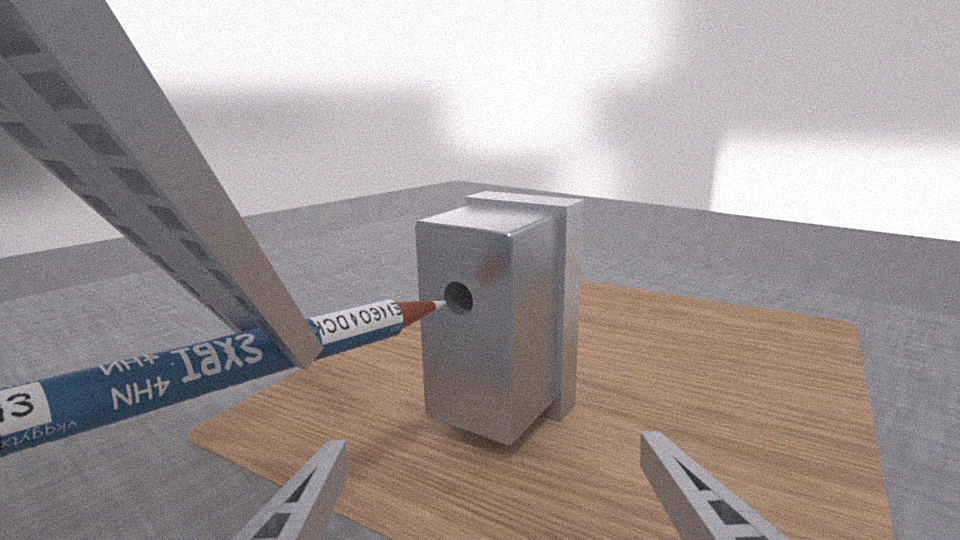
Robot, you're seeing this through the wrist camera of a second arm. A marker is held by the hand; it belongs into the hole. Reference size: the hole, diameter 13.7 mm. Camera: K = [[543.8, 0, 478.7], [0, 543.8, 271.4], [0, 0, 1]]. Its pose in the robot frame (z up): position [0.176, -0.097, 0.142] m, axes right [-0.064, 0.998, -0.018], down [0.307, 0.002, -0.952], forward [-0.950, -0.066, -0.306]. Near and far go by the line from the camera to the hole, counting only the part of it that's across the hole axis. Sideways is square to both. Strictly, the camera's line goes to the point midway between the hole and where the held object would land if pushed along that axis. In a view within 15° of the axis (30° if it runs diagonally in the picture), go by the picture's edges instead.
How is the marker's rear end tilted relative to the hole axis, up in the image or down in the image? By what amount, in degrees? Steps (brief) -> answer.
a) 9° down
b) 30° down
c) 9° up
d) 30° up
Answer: Leading end at (444, 302)
50 mm back along its center line: (333, 333)
If it were straight, that would be at (345, 355)
The difference has a component of 25.5 px up in the image
At about 3.33 px/mm, that's 25.5 / 3.33 = 7.7 mm
Its rear end leans asin(7.7 / 50) = 9° that way, so its leading end points down in the image
So: c
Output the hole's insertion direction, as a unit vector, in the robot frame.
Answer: [-0.87, 0.49, 0.00]
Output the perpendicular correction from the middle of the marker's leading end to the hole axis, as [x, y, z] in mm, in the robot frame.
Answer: [0.5, 0.8, -0.6]
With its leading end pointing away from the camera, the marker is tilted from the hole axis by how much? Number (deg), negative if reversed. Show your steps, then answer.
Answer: Leading end at (444, 302)
50 mm back along its center line: (333, 333)
If it were straight, that would be at (345, 355)
The difference has a component of 2.5 px away from the camera
At about 2.07 px/mm, that's 2.5 / 2.07 = 1.2 mm
Its rear end leans asin(1.2 / 50) = 1° that way, so its leading end points toward the camera
So: -1
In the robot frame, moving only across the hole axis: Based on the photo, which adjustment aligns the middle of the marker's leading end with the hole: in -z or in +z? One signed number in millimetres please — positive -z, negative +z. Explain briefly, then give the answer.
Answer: Move down in the image ≈ 1.0 mm, along [0.26, 0.47, -0.84]
Move away from the camera ≈ -0.5 mm, along [-0.41, -0.74, -0.54]
z: 1.0 × -0.84 + -0.5 × -0.54 = -0.6 mm
So: +0.6
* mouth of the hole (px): (458, 298)
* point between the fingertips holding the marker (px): (289, 350)
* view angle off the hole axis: 40°
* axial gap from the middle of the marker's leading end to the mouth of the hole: 7.4 mm
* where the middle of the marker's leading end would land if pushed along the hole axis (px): (456, 296)
